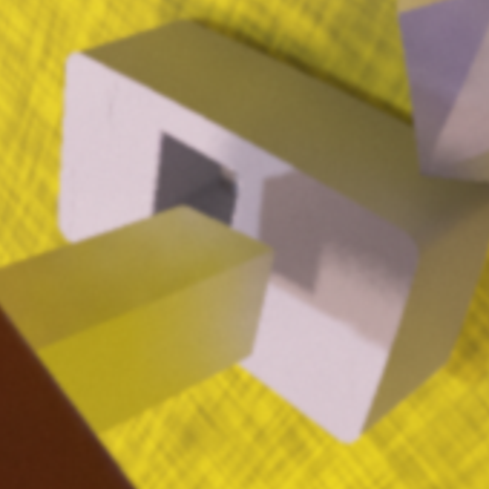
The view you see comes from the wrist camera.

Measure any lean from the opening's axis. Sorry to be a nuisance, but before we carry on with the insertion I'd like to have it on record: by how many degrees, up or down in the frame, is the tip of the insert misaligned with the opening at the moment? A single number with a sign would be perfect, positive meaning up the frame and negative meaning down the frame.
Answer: -3.9°
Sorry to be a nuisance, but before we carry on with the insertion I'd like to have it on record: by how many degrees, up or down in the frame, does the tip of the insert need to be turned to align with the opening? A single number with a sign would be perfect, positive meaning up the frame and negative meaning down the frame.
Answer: +3.9°
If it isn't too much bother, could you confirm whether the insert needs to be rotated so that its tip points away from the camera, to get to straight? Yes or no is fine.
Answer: No
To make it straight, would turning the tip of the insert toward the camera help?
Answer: Yes
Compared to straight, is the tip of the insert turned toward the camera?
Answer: No
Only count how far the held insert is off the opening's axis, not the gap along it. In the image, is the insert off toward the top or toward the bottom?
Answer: Bottom
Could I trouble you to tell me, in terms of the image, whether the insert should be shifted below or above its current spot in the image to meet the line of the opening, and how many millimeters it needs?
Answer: Above, 11.2 mm
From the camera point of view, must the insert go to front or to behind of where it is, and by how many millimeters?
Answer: To behind, 12.1 mm
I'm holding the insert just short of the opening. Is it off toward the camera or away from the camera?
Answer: It's off toward the camera.
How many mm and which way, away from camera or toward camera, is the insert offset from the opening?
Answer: 12.1 mm toward the camera.
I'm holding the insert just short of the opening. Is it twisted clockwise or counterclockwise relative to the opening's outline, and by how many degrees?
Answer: Counterclockwise, 5.4 degrees.
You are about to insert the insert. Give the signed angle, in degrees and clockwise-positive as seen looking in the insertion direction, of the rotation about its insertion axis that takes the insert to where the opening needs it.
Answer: +5.4°
